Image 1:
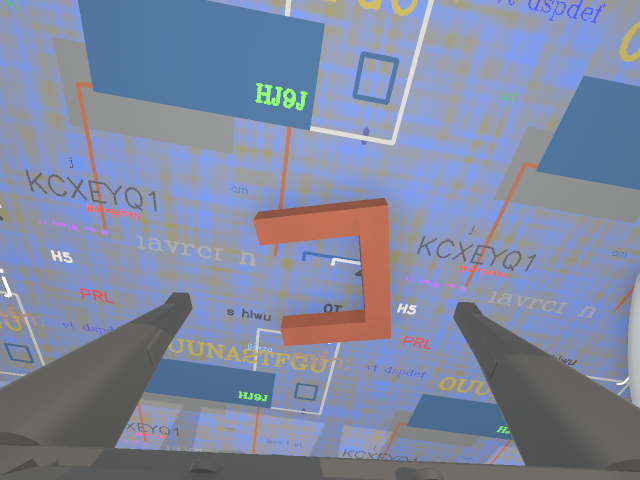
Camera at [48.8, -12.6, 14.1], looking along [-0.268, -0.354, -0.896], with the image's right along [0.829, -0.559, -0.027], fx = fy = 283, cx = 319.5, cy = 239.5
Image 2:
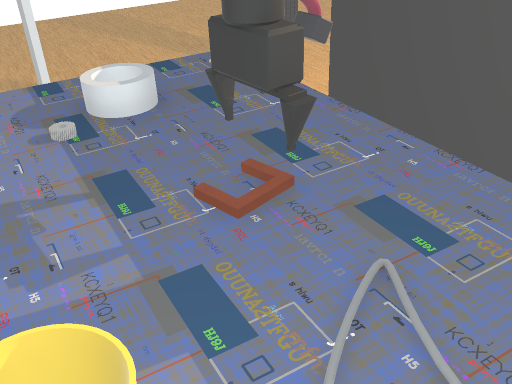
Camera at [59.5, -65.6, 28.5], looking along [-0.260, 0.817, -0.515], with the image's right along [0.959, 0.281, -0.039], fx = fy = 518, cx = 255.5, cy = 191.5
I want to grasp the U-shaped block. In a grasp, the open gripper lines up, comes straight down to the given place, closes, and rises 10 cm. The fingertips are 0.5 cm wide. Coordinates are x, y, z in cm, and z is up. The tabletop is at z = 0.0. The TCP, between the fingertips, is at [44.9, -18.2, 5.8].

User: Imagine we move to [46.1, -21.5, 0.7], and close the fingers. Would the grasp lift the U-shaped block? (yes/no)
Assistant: yes

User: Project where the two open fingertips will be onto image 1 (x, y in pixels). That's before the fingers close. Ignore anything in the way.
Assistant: [289, 272] and [462, 278]

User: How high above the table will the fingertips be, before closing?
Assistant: 0.7 cm

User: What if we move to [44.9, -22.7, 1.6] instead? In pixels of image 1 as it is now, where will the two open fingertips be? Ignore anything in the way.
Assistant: [282, 306] and [455, 312]

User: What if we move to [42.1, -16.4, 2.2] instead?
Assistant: [158, 255] and [356, 261]

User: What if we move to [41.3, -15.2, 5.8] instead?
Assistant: [65, 289] and [328, 298]

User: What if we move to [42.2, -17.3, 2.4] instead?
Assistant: [171, 268] and [367, 275]
